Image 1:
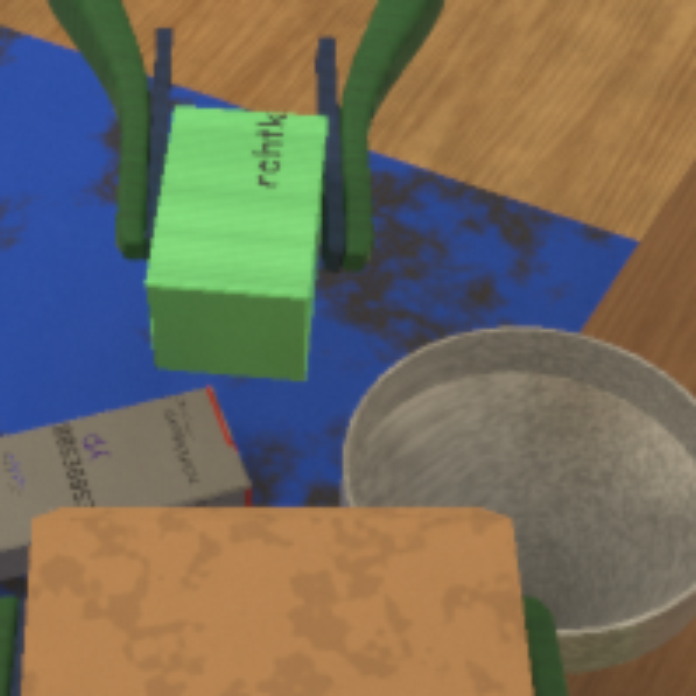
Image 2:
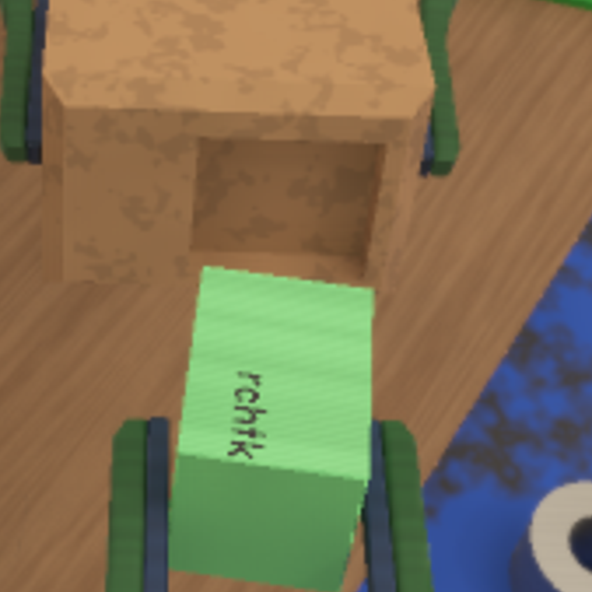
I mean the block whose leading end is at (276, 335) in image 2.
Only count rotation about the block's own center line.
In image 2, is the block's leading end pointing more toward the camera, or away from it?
Away
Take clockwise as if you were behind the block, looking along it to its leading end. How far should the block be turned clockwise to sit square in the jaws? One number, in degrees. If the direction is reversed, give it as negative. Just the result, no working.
-5
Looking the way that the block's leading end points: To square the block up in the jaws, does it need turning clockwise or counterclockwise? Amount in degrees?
Counterclockwise, 5 deg
